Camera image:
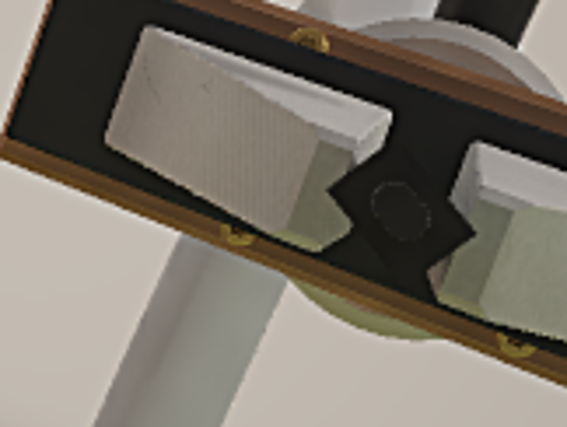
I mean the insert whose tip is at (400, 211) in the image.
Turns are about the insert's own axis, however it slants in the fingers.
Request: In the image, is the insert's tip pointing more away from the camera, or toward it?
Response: toward
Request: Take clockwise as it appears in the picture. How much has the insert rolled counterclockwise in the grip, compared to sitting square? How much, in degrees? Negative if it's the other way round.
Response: -31
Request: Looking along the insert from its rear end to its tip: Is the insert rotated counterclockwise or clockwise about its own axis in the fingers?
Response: counterclockwise
